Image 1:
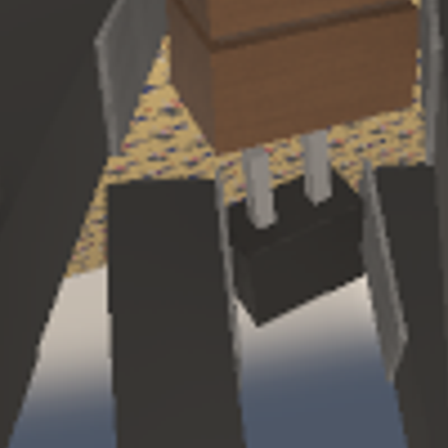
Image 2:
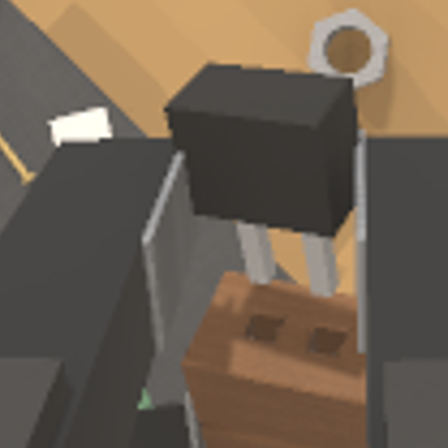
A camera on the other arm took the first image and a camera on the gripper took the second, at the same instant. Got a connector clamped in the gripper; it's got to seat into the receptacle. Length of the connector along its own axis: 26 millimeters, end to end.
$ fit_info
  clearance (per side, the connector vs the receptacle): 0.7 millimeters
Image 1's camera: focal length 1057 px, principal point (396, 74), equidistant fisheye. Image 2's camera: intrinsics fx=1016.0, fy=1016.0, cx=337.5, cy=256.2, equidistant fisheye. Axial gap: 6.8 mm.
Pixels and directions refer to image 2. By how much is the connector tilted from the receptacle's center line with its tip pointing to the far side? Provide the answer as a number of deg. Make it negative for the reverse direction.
-7.4
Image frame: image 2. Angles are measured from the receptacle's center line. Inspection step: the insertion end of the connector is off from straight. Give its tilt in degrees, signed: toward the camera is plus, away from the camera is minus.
7.4°
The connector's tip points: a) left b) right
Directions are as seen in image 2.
b
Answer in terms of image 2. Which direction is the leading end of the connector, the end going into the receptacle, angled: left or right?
right
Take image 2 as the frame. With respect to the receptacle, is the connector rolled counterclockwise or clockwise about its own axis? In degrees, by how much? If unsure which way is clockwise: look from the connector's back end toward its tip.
5.4 degrees clockwise
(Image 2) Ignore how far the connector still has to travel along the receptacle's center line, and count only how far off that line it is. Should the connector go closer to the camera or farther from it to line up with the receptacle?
Closer
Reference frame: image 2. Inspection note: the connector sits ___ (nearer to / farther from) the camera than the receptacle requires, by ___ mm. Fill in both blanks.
Farther from, 1.8 mm
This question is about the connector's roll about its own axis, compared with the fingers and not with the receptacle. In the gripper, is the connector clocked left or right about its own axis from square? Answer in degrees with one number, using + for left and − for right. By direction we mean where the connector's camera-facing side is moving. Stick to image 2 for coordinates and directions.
21.9
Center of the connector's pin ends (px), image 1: (284, 138)
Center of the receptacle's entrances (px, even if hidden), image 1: (290, 97)
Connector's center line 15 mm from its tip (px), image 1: (291, 225)
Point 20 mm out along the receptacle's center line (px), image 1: (292, 234)
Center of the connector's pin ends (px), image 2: (294, 282)
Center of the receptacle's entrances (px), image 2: (293, 332)
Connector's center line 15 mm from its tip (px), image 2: (273, 177)
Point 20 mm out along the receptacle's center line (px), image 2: (278, 212)
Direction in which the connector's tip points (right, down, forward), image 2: [0.12, 0.76, 0.64]
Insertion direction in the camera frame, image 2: [0.05, 0.68, 0.73]
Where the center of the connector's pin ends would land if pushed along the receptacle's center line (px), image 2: (298, 319)
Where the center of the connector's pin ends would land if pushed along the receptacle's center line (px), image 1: (283, 89)
